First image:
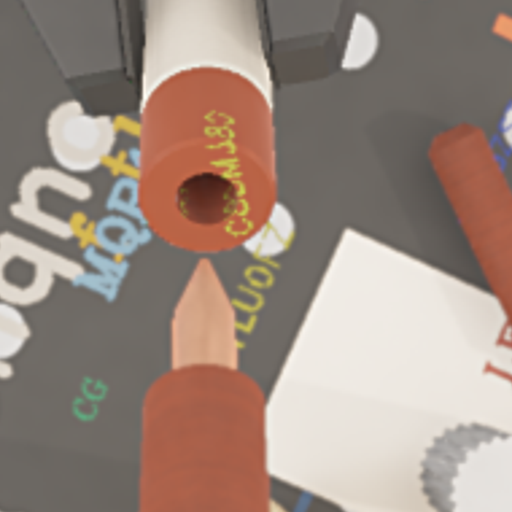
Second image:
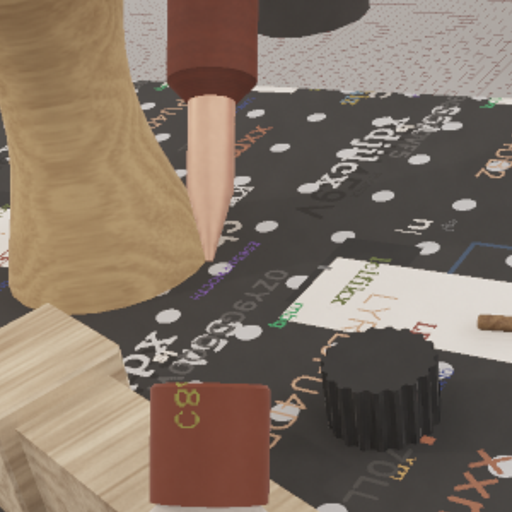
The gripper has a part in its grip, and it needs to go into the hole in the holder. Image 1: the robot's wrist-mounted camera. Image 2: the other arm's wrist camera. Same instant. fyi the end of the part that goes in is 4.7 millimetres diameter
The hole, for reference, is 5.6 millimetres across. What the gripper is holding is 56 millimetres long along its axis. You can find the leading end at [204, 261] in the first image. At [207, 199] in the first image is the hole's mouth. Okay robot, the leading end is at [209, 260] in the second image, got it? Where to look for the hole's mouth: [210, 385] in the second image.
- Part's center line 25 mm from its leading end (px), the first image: [204, 482]
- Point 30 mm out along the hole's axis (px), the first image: [208, 436]
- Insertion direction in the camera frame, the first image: [0.00, -0.69, 0.72]
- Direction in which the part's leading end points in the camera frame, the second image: [-0.01, 1.00, 0.01]
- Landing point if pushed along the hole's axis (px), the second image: [207, 384]
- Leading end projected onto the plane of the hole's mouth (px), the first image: [204, 175]
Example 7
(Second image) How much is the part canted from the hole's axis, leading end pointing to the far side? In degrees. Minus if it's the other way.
0.0
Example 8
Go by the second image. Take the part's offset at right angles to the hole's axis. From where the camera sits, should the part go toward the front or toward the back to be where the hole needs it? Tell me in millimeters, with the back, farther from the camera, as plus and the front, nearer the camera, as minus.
+3 mm
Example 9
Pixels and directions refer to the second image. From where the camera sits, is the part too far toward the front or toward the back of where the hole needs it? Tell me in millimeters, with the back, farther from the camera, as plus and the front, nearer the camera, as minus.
-3 mm
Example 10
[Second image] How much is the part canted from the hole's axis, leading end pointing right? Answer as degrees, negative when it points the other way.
0.0
